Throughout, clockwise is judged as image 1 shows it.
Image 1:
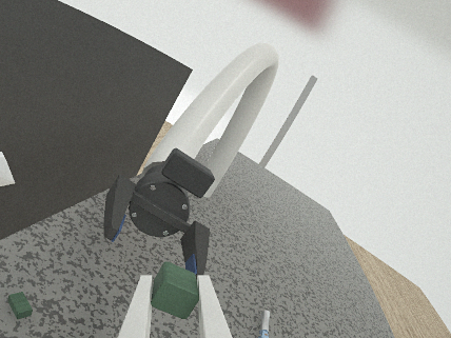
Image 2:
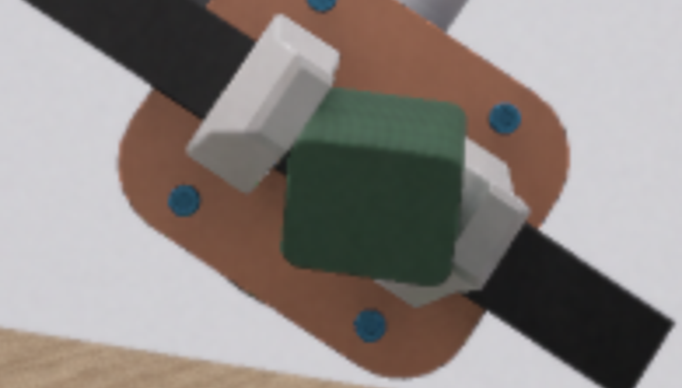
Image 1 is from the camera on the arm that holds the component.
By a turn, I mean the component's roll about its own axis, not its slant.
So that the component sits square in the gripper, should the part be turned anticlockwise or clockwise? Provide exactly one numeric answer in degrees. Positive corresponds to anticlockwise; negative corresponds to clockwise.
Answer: 27
